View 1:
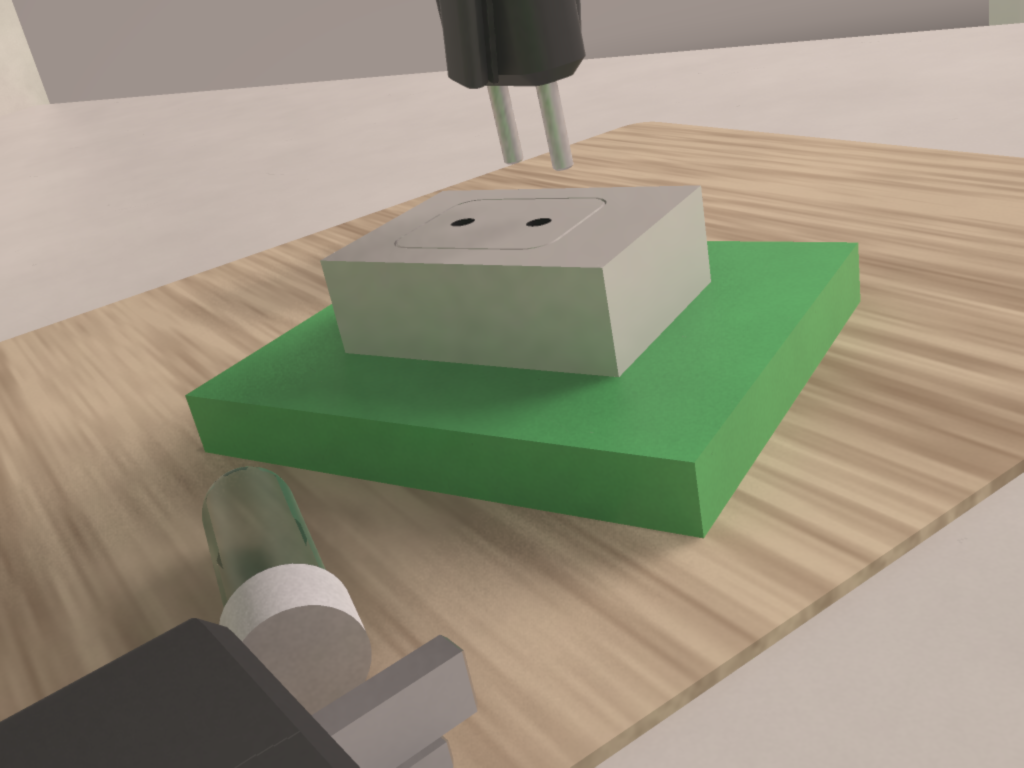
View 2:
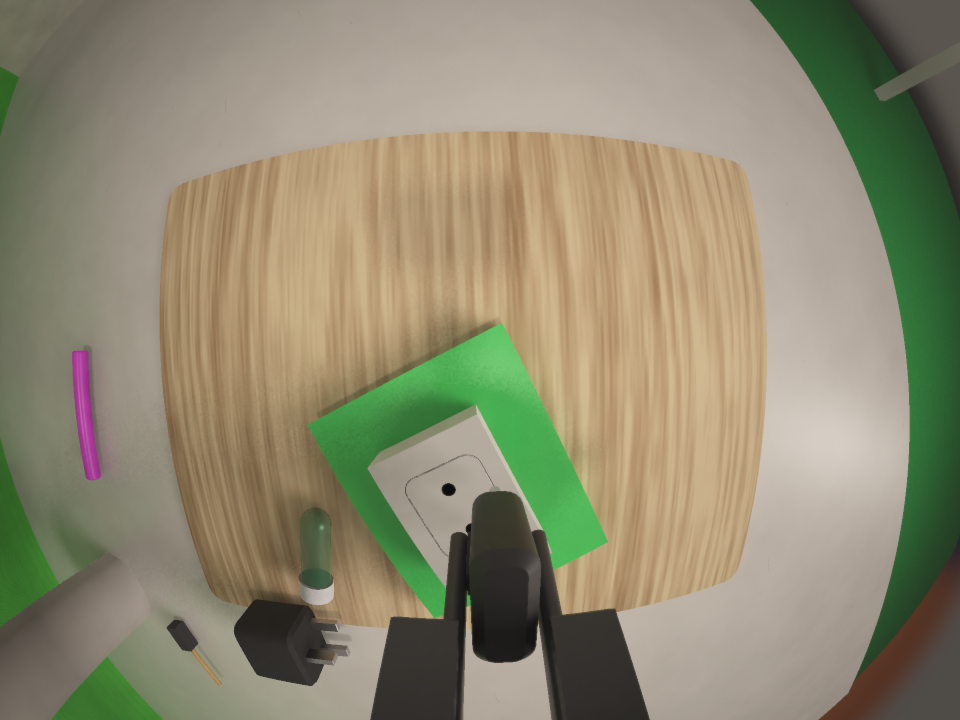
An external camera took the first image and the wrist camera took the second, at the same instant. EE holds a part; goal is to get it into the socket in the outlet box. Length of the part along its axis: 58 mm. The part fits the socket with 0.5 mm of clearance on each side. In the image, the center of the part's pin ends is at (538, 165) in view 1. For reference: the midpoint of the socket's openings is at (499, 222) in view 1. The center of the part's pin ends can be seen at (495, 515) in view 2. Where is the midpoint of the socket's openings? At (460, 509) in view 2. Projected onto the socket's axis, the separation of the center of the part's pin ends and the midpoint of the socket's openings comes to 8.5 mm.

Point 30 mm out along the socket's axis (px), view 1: (471, 76)
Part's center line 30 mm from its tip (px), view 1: (506, 19)
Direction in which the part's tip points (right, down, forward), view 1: [0.22, 0.89, 0.41]
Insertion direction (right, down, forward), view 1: [0.18, 0.89, 0.43]
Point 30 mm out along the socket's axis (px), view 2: (458, 551)
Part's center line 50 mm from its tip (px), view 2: (503, 599)
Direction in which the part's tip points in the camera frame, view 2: [0.00, -0.01, 1.00]
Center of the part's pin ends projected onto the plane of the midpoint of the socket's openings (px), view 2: (493, 505)
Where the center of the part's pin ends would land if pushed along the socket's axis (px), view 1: (544, 203)

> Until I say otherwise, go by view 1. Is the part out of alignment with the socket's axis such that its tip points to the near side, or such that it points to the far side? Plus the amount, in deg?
Near side, 1 degree

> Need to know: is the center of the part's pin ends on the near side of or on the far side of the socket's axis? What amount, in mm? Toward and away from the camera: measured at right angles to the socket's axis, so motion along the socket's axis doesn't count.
Far side, 7.6 mm

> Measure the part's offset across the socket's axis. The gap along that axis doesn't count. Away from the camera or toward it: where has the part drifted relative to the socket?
Away from it

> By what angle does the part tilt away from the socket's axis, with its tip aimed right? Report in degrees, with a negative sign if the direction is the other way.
+2

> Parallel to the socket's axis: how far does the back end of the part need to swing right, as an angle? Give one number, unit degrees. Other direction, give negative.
+2

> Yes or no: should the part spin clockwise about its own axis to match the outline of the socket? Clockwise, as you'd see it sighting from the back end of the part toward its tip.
No

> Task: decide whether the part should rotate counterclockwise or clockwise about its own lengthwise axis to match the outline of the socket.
Counterclockwise
